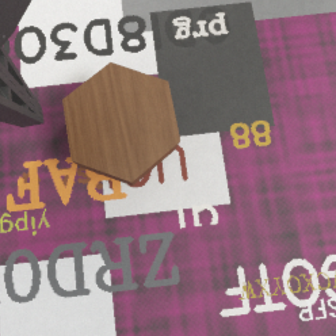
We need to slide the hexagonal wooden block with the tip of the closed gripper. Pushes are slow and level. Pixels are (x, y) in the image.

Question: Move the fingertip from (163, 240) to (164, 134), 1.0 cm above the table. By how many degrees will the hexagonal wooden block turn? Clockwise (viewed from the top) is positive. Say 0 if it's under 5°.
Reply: -28
